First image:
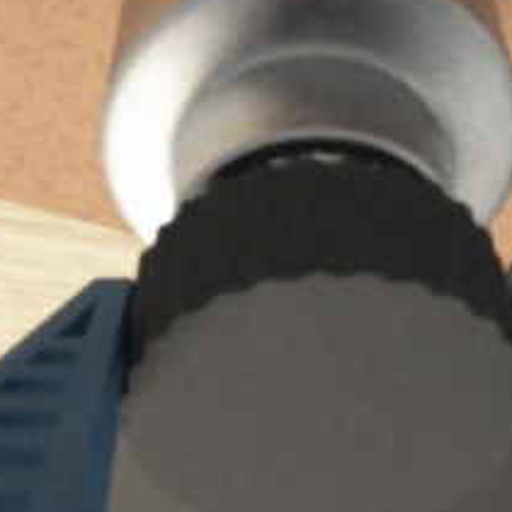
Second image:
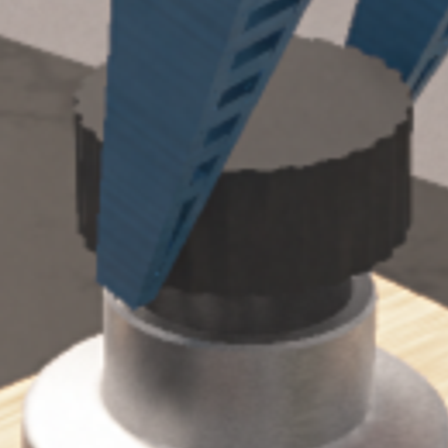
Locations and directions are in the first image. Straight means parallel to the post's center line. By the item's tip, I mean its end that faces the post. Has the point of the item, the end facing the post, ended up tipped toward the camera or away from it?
Toward the camera
